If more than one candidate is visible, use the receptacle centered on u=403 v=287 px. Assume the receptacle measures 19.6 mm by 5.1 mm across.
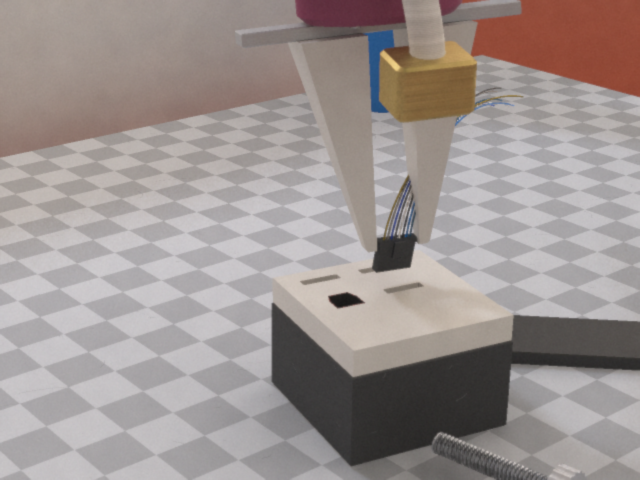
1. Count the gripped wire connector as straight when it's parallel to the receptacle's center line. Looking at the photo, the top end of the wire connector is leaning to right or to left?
right

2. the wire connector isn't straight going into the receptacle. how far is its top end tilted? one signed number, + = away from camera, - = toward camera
-6°

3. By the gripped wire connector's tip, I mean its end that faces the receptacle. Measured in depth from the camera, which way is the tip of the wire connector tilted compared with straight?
Away from the camera

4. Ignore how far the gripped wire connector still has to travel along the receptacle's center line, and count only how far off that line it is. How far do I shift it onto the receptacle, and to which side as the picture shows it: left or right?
6 mm to the right

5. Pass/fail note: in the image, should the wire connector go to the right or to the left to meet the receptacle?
To the right

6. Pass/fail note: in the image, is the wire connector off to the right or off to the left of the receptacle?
Off to the left

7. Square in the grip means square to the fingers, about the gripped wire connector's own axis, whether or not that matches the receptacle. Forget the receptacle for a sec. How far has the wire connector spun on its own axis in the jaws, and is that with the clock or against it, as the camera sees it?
12 degrees against the clock

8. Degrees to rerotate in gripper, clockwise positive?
+12°

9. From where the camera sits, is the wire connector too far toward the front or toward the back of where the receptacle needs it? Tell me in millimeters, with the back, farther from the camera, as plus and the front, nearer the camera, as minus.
+6 mm

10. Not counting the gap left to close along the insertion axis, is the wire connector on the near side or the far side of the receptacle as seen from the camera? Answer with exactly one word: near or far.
far

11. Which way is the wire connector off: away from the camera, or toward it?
away
